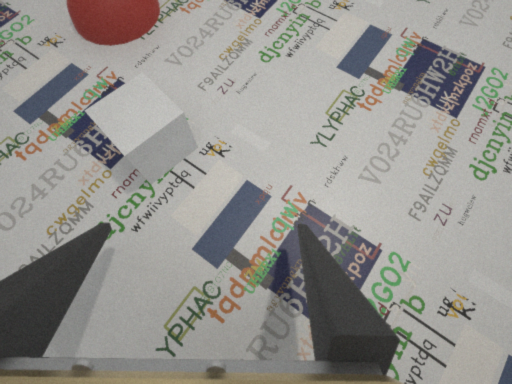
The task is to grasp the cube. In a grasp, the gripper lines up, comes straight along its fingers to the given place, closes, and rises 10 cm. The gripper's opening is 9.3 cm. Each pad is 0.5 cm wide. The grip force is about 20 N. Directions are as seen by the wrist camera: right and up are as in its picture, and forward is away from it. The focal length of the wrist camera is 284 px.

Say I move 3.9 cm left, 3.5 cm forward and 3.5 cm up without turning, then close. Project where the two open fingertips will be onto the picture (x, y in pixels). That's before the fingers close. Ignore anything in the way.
[77, 163] and [226, 164]

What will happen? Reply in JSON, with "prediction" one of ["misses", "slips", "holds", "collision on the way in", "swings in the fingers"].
{"prediction": "slips"}
